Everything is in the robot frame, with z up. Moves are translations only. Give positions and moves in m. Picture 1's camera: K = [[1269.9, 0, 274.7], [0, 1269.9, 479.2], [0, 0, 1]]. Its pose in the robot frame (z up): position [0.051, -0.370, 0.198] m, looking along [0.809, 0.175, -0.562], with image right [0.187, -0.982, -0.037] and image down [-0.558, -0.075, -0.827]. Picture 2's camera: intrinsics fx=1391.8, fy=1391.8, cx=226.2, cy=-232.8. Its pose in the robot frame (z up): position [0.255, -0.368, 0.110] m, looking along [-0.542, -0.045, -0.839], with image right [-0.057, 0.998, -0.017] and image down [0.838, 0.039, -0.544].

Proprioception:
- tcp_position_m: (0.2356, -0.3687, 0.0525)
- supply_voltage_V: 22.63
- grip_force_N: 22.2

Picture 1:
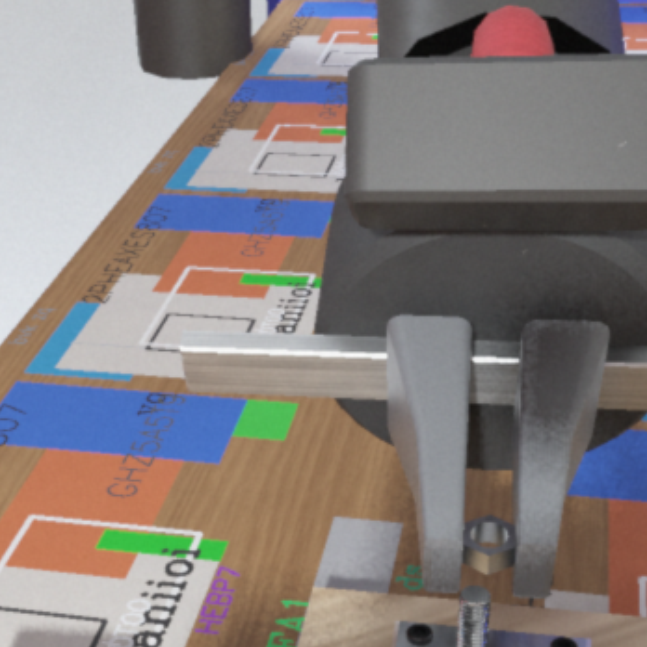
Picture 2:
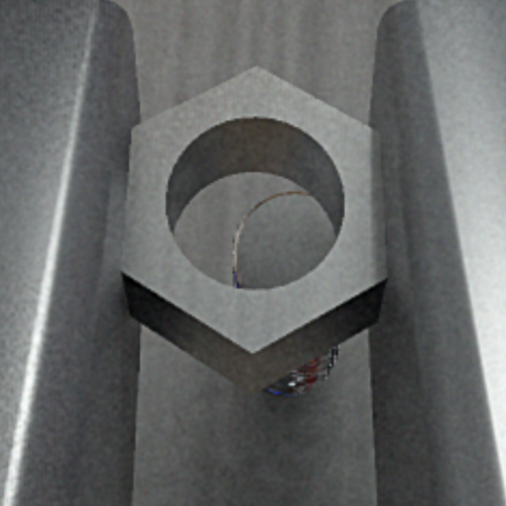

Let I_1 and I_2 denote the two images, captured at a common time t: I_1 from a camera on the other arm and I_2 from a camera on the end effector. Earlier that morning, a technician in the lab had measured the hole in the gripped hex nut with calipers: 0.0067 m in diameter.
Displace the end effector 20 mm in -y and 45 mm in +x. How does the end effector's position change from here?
(0.0450, -0.0200, 0.0000)
